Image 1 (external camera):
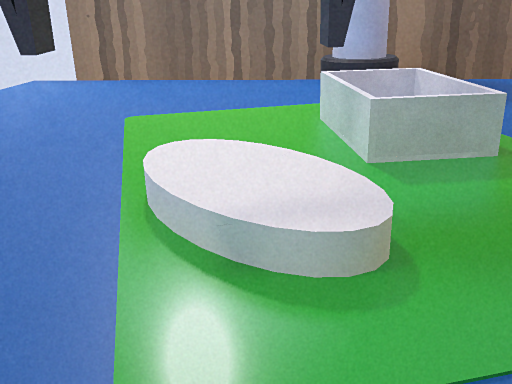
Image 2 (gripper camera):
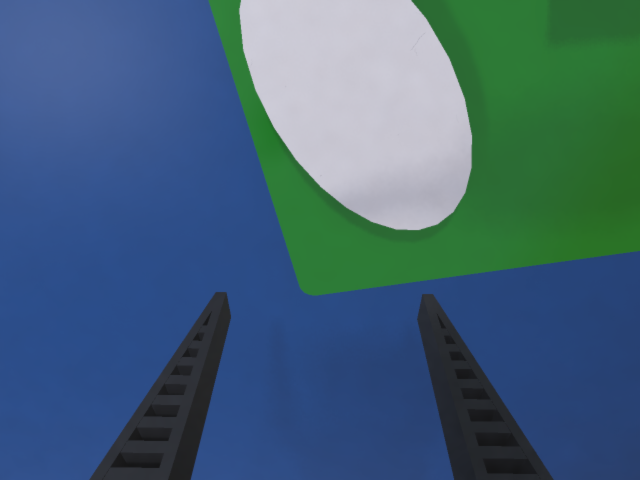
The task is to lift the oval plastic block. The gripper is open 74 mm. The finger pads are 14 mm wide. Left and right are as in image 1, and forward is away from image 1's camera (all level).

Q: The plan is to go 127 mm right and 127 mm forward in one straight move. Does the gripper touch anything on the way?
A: No
